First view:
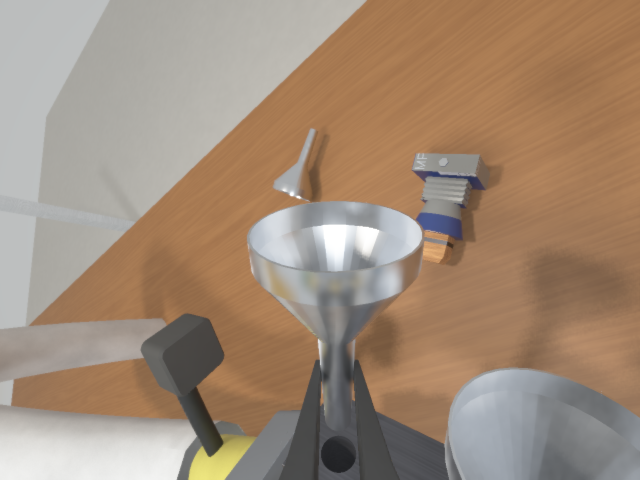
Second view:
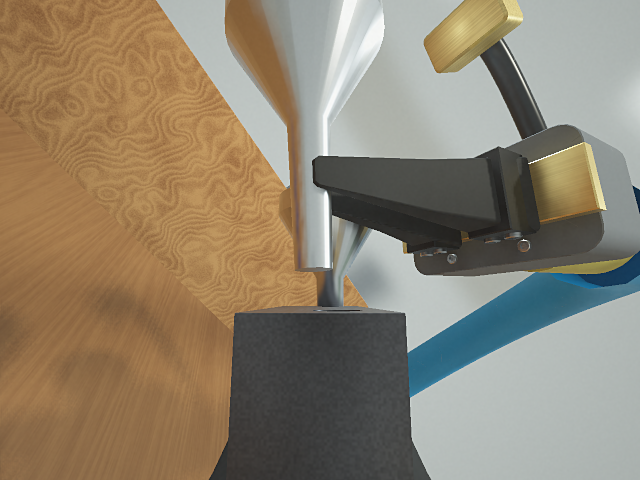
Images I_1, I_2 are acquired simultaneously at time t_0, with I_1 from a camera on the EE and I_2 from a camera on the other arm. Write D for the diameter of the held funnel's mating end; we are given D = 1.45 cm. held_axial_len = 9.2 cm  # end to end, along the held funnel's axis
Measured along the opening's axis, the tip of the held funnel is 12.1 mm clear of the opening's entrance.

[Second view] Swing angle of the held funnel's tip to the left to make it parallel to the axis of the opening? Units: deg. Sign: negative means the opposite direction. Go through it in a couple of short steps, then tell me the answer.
Tip at (313, 269)
50 mm back along its center line: (308, 121)
If it were straight, that would be at (314, 119)
The difference has a component of 6.1 px to the left
At about 2.99 px/mm, that's 6.1 / 2.99 = 2.0 mm
Its tail end leans asin(2.0 / 50) = 2° that way, so its tip points to the right
Answer: 2
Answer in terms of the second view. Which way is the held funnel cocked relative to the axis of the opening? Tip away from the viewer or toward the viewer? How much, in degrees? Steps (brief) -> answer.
If it were straight, the held funnel would be seen about 95° from end-on
It's seen about 97° from end-on
Its tail end leans 97 - 95 = 2° away from the viewer, so its tip points toward the viewer
Answer: Toward, 2°
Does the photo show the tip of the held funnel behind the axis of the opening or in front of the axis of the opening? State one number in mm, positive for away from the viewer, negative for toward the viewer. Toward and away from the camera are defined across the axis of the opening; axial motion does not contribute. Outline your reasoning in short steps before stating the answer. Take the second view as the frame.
The second view: tip at (313, 269), opening at (337, 310)
The first view: tip at (338, 418), opening at (338, 453)
Let g be the gap along the axis, d the offset away from the second view's camera, and s the offset to the right in the second view
s ≈ -7.1 mm
In the second view it looks 12.0 mm out along the axis: 1.0 g + 0.03 d = 12.0
In the first view it looks 1.2 mm across the axis (right is positive): 0.82 d - 0.58 s = 1.2
Solving: g = 12.1 mm, d = -3.6 mm
Answer: -3.6
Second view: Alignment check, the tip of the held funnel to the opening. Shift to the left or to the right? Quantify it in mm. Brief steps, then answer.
Tip at (313, 269), opening at (337, 310)
Gap along the axis ≈ 12.1 mm
Pushed straight in, it lands at (313, 310)
Its miss has a component of 23.6 px to the left
Scale that way ≈ 3.33 px/mm
Offset = 23.6 / 3.33 = 7.1 mm
Answer: Right, 7.1 mm
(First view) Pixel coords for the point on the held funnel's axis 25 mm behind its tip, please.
(337, 377)
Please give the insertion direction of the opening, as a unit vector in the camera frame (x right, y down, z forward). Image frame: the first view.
[0.08, 0.89, 0.44]
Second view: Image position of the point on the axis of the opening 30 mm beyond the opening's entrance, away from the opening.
(336, 215)
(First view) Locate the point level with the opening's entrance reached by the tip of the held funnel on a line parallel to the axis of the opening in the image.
(339, 435)
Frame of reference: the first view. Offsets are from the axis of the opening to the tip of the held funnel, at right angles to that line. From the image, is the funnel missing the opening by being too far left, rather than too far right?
No
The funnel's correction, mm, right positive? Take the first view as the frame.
-1.1 mm
